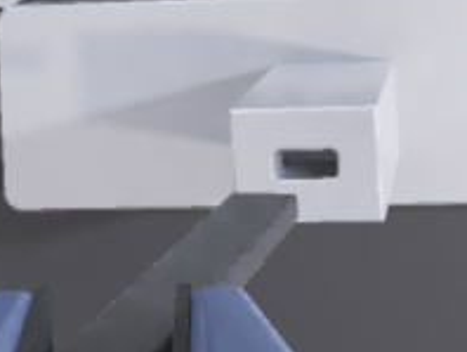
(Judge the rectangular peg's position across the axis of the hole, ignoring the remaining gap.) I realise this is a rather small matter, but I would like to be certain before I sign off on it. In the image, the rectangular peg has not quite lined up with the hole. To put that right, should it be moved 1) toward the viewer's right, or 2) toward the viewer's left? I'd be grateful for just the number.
1
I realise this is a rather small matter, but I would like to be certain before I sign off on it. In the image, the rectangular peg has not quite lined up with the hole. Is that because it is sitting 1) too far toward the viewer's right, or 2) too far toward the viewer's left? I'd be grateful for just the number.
2
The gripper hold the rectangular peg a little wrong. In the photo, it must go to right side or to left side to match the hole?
Right side
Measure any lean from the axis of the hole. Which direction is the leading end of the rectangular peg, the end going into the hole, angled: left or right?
right
